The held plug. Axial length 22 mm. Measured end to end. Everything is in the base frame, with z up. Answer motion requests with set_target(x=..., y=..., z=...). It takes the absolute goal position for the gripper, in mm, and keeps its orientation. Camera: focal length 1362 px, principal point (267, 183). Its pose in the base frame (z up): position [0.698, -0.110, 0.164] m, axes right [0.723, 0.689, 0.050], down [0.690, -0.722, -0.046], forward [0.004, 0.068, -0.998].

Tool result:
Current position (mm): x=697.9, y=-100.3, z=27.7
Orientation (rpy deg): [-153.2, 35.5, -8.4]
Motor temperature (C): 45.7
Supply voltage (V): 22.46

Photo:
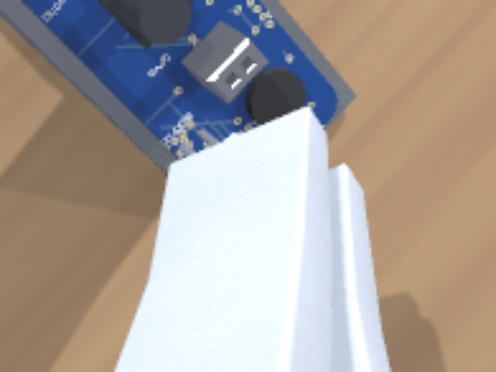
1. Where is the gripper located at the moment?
x=697.9, y=-100.3, z=27.7
